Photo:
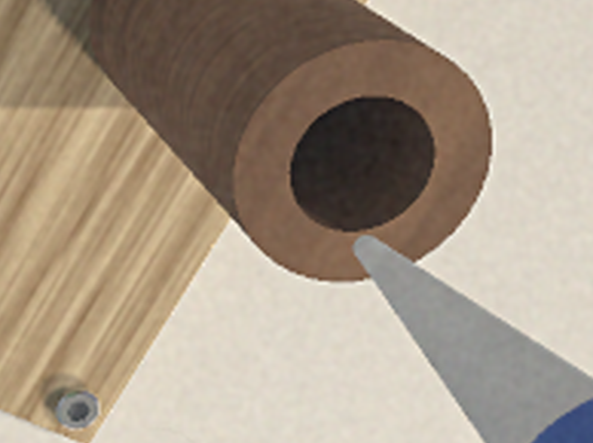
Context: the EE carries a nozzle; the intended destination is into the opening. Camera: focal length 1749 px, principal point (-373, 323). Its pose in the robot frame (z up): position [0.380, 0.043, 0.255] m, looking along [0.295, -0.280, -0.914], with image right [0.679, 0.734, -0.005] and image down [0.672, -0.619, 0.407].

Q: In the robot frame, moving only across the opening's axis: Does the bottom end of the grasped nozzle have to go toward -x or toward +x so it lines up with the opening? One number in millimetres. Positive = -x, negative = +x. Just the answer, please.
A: -9.4

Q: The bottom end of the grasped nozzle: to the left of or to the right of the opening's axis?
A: left

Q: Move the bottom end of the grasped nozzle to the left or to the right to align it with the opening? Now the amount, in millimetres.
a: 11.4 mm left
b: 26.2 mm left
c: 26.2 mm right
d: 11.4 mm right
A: d

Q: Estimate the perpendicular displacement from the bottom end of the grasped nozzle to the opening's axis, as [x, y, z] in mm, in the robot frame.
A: [9.4, 6.8, 0.0]

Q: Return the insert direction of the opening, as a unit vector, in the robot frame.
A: [0.00, 0.00, -1.00]

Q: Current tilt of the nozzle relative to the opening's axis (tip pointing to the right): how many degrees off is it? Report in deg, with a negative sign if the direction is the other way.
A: 0

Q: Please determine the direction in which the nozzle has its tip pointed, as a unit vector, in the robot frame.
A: [0.00, 0.00, -1.00]

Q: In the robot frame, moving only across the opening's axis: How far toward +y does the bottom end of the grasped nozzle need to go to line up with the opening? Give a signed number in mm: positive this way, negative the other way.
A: 6.8

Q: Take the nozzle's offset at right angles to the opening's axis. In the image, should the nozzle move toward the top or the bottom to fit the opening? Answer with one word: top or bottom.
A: bottom

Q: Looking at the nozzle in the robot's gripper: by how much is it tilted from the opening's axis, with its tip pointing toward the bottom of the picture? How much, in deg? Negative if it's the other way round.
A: 0
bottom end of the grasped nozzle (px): (365, 246)
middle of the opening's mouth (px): (362, 164)
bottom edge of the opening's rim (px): (350, 231)
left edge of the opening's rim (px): (290, 164)
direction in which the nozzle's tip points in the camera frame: [0.00, -0.41, 0.91]
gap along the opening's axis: 29.8 mm
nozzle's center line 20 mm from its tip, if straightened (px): (459, 337)
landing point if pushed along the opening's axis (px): (259, 144)
